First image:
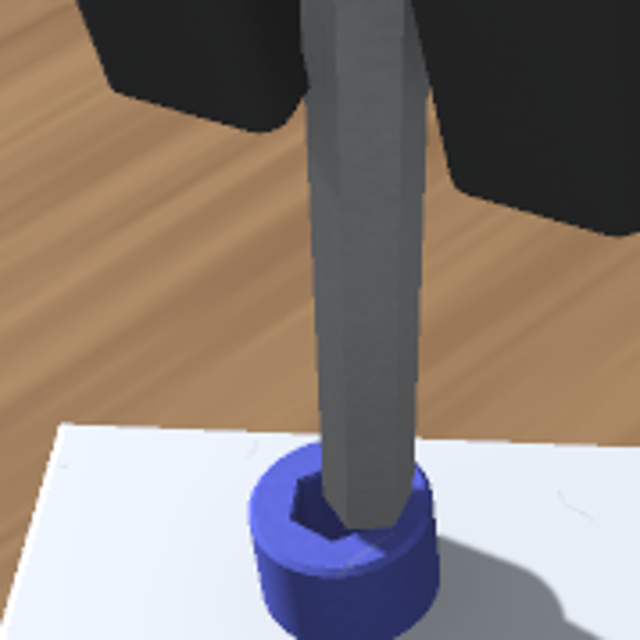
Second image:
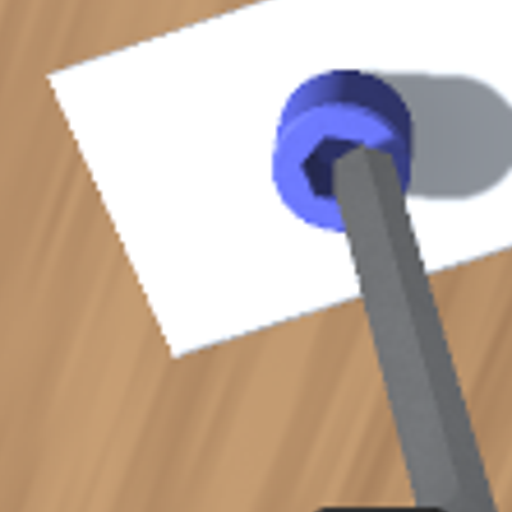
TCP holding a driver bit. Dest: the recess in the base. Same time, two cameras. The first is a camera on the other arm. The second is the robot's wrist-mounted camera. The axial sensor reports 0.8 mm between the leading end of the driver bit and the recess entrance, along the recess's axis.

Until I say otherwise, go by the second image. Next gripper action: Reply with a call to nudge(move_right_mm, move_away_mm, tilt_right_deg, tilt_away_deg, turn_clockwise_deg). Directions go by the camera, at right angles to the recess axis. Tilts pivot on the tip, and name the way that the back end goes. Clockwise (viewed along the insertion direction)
nudge(-1.7, 0.7, -14, -12, -20)
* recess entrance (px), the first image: [340, 501]
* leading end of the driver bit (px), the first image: [368, 494]
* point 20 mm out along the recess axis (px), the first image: [305, 262]
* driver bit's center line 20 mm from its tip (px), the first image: [367, 343]
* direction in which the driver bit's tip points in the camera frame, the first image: [-0.09, 0.41, 0.91]
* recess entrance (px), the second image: [340, 170]
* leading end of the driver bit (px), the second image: [362, 169]
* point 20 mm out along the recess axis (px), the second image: [326, 286]
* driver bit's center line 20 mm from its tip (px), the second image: [408, 335]
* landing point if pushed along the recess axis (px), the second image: [362, 164]
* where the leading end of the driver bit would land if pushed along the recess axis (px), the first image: [369, 503]
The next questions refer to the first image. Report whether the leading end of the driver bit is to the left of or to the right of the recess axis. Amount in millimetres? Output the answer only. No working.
1.7 mm right
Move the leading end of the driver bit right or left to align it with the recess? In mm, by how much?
1.7 mm left
